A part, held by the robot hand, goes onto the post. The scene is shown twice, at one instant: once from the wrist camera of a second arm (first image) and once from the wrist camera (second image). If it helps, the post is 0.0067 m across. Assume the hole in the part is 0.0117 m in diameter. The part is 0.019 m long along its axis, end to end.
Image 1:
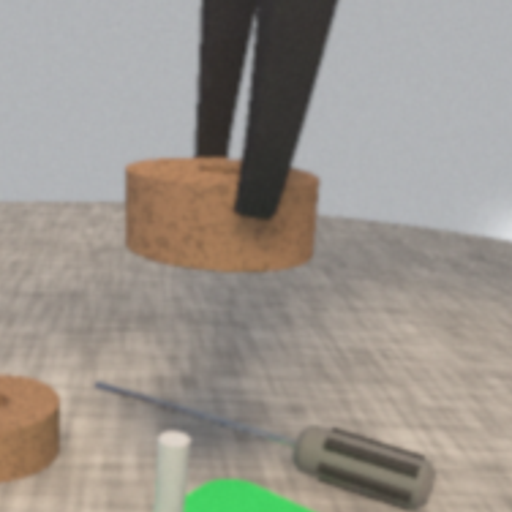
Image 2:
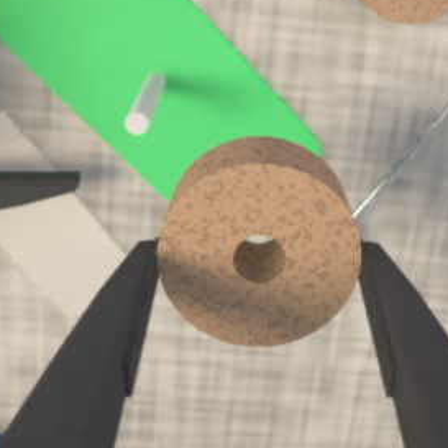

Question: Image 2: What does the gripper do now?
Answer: Move the part 36.1 mm left and 7.9 mm toward the camera. Then guide it straight on.
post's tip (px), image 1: [174, 439]
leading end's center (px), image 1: [219, 246]
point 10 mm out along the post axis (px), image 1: [177, 396]
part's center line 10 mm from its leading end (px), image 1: [221, 205]
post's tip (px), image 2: [136, 123]
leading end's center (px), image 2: [258, 221]
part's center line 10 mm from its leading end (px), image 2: [259, 240]
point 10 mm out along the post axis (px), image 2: [131, 135]
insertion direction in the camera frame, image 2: [-0.05, -0.31, 0.95]
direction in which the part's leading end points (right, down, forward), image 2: [-0.03, -0.28, 0.96]
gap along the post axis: 33.8 mm
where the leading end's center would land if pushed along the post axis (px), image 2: [255, 168]
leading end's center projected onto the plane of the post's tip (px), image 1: [208, 375]
